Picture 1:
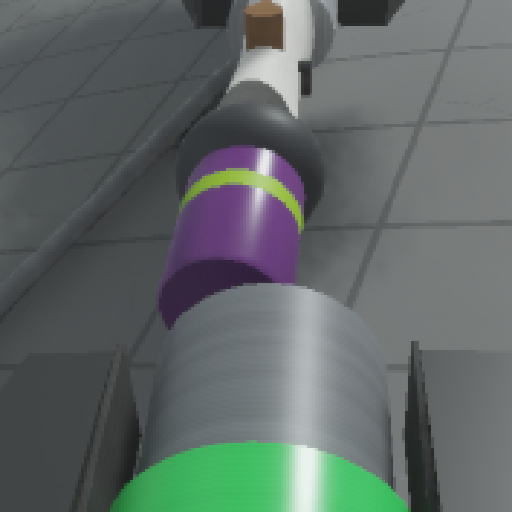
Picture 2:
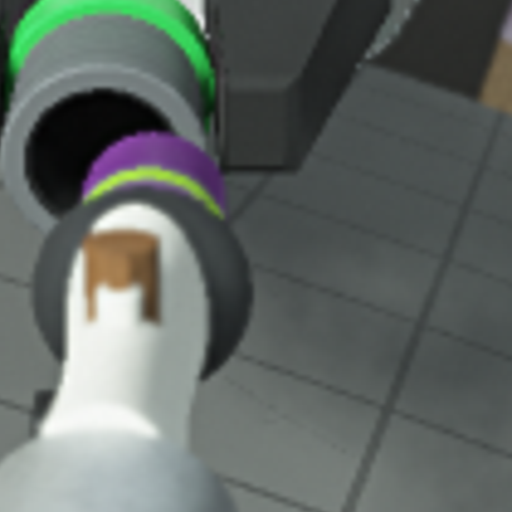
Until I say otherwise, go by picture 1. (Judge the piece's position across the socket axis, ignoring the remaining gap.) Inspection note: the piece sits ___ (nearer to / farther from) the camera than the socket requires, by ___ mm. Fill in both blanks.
Farther from, 1 mm
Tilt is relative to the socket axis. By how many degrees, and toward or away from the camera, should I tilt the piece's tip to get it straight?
4.3 degrees, toward the camera.
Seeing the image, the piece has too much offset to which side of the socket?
The left
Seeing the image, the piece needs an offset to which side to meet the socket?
The right
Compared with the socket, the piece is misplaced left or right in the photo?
Left
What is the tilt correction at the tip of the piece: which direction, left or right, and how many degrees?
Right, 2.1°
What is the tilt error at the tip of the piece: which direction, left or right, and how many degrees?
Left, 2.1°
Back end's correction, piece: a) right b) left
b
